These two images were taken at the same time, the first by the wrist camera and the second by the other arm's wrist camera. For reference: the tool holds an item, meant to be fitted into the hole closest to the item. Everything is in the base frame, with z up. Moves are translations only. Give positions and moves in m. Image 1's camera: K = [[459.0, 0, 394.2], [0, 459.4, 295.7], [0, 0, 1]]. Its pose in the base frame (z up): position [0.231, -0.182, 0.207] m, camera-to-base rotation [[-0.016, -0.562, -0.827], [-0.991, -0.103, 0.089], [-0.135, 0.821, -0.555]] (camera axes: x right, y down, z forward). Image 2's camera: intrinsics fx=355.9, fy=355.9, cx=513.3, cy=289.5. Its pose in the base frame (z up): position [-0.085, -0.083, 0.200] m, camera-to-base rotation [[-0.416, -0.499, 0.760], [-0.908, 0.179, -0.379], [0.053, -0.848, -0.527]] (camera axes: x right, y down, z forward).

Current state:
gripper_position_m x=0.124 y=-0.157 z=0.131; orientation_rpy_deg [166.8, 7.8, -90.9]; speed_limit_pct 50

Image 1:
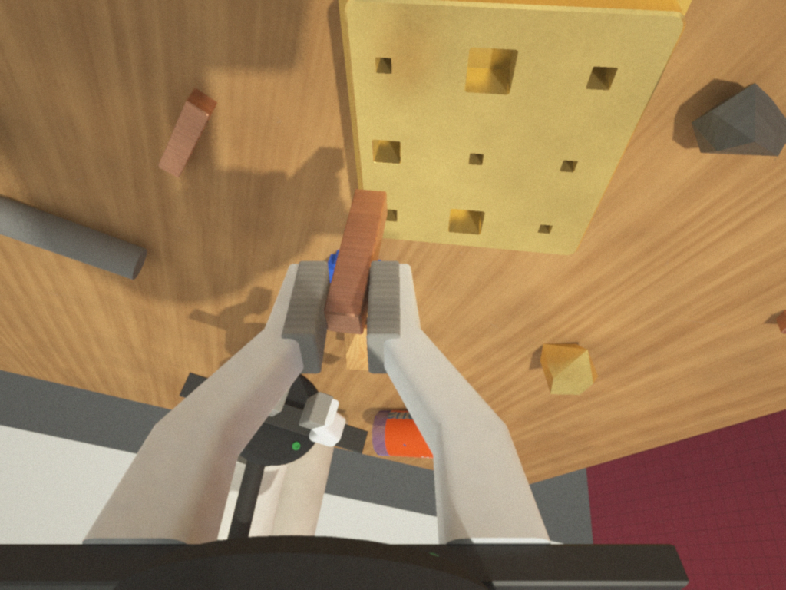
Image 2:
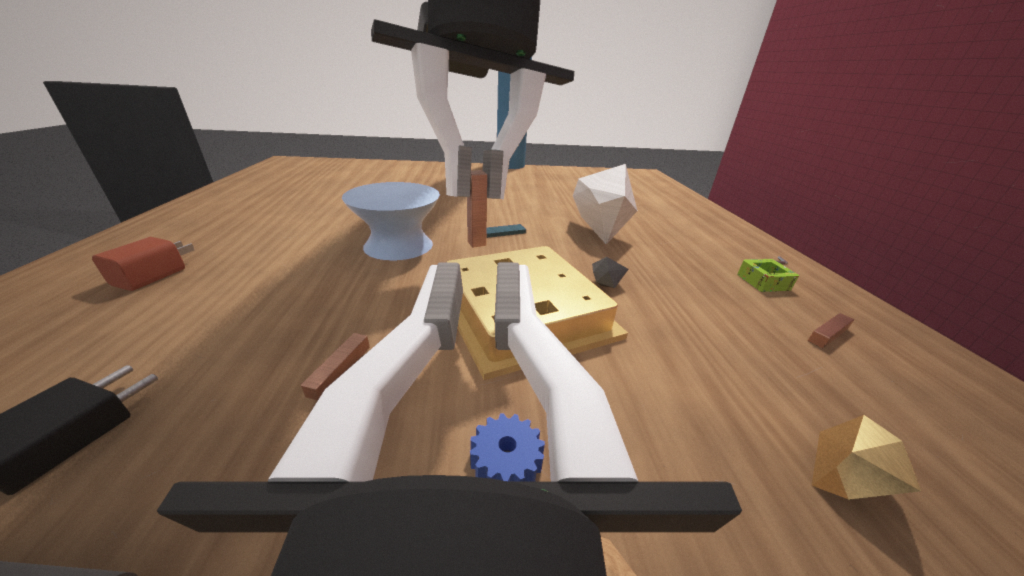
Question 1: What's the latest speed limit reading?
50%

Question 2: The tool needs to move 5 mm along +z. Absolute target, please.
x=0.124 y=-0.157 z=0.136
